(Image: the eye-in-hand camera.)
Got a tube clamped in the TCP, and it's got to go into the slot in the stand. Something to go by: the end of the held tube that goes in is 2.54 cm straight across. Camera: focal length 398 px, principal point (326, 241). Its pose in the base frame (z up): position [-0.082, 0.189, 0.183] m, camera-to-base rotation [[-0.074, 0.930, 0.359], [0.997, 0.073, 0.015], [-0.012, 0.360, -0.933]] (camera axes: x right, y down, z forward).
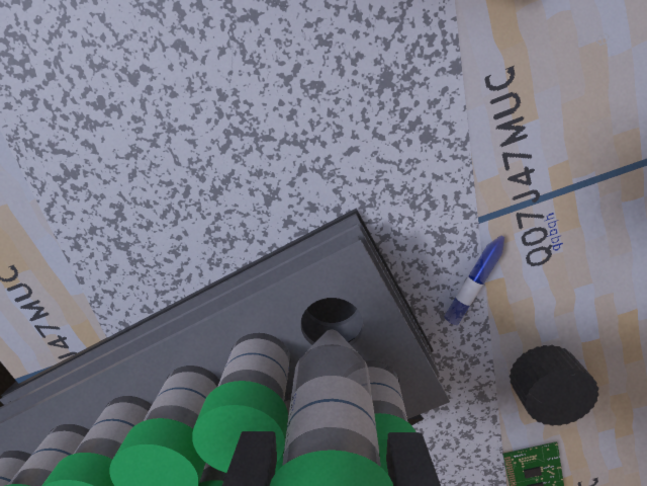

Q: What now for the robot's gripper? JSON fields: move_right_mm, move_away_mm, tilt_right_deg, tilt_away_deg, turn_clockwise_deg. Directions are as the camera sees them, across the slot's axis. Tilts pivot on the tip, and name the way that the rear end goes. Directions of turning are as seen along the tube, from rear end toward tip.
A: {"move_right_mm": 0.1, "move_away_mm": 0.0, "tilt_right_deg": 0, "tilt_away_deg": 0, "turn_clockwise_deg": 0}

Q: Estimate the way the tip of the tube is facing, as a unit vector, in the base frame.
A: [0.00, 0.00, -1.00]

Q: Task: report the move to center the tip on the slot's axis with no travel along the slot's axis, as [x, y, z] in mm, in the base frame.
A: [0.0, 0.1, 0.0]

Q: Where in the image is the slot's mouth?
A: (331, 325)

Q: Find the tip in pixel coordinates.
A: (331, 336)

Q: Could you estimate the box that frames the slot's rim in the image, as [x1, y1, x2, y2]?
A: [300, 297, 363, 351]

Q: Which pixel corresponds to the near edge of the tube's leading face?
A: (331, 329)

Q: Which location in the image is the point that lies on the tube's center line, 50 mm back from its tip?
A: (331, 441)

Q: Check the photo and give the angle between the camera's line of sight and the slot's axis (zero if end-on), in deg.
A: 33 degrees

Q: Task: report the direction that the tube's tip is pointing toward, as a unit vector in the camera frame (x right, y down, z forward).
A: [0.01, -0.36, 0.93]

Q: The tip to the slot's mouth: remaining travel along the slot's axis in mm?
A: 7.9 mm

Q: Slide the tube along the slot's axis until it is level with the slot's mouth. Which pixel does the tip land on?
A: (331, 325)
